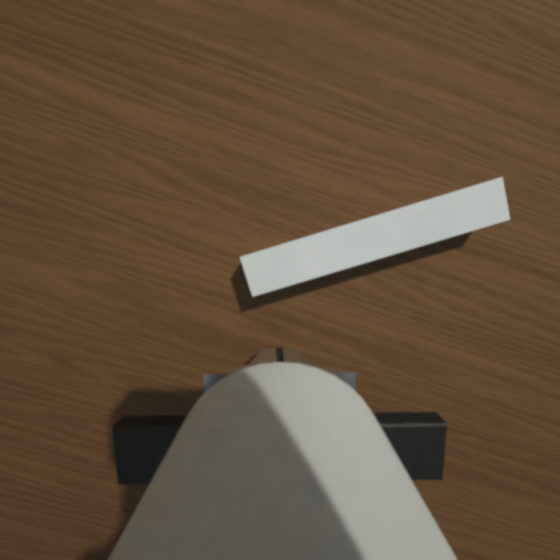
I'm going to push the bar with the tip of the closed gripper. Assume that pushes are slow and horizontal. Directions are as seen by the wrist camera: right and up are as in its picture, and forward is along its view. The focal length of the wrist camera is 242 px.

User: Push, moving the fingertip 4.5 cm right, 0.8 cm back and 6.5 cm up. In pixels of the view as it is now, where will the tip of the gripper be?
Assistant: (366, 237)

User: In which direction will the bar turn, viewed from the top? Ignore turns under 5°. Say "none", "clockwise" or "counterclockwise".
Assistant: clockwise
